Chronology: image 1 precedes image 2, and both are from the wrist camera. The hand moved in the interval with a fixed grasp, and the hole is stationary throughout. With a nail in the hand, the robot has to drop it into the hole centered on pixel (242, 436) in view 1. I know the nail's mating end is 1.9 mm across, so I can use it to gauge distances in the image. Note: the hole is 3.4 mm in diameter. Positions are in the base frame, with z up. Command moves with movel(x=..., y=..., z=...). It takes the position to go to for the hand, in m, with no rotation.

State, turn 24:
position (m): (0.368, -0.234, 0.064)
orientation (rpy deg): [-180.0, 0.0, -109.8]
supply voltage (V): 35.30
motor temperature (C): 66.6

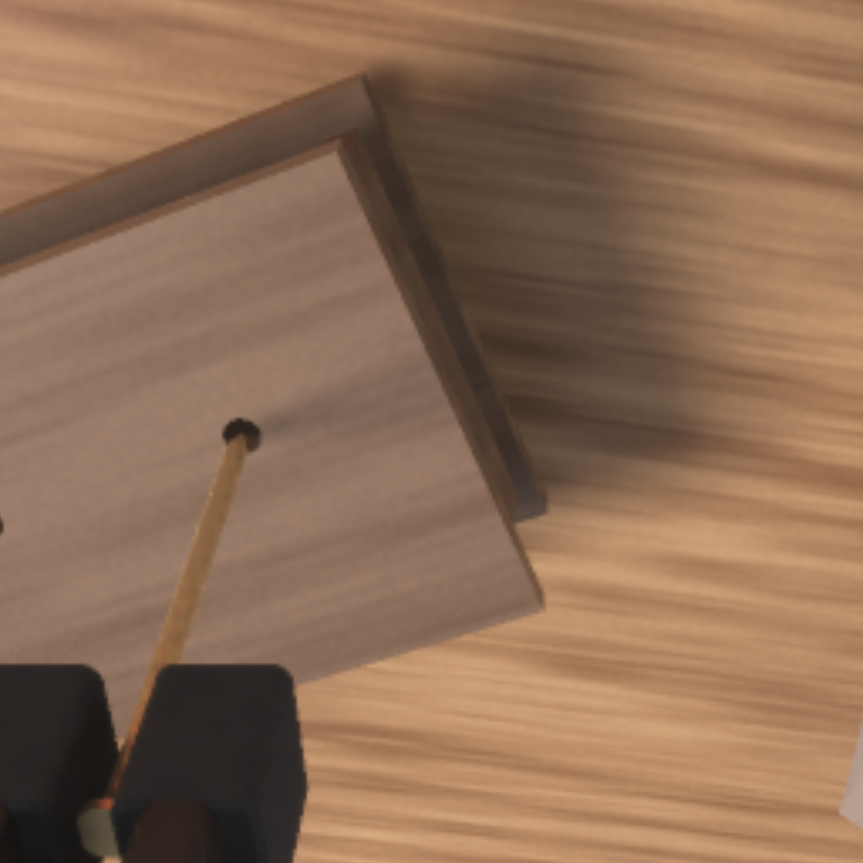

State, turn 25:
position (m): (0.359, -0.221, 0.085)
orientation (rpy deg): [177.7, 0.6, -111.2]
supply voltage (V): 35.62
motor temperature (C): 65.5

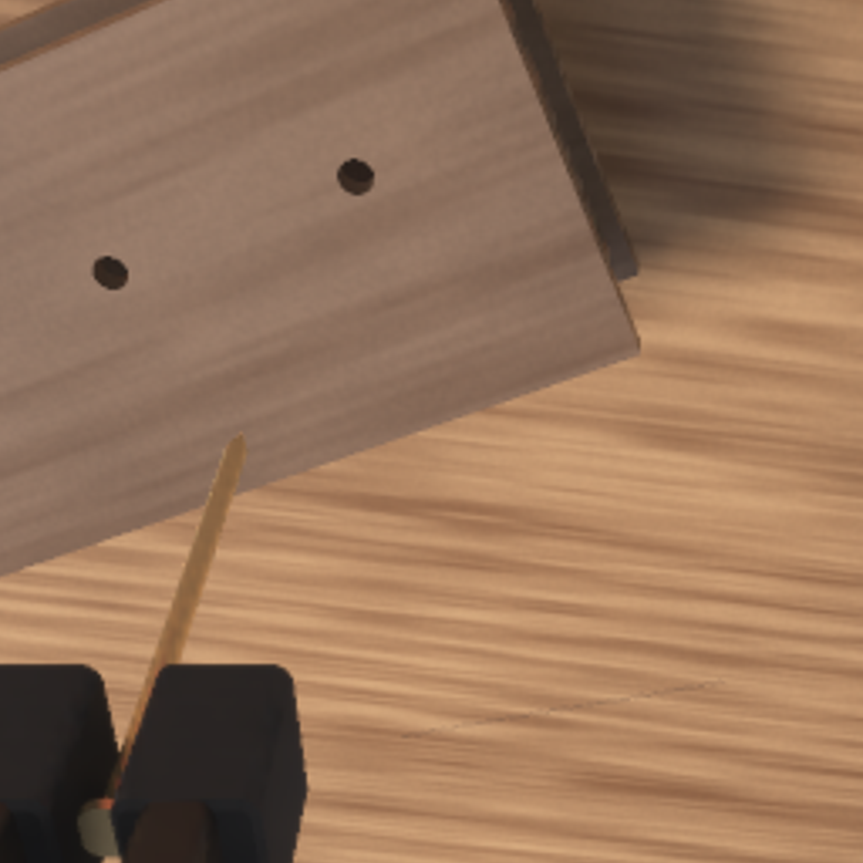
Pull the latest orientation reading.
[177.7, 0.6, -111.2]
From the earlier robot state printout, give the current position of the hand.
(0.359, -0.221, 0.085)
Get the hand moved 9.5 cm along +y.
movel(x=0.359, y=-0.126, z=0.085)
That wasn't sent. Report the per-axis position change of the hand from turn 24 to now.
(-0.009, 0.013, 0.021)
